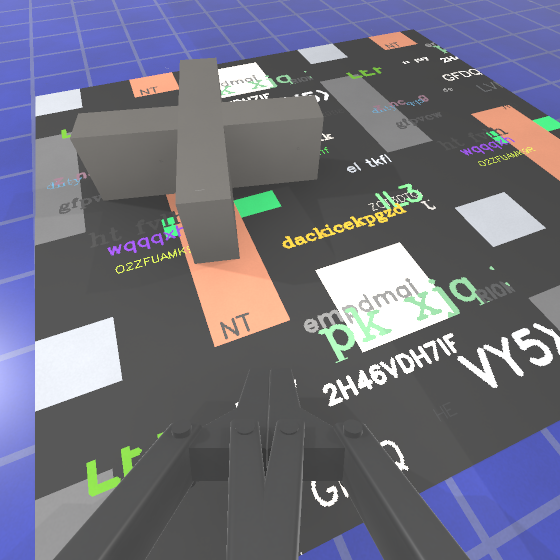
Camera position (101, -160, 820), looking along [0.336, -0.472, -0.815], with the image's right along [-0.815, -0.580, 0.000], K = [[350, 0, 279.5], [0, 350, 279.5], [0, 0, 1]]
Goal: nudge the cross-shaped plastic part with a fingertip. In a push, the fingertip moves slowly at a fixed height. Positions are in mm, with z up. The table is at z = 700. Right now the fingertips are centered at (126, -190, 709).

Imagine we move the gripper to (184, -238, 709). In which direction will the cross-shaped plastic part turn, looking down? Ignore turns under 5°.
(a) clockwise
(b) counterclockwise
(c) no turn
c

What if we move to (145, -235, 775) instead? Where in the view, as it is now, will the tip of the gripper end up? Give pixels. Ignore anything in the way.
(309, 98)
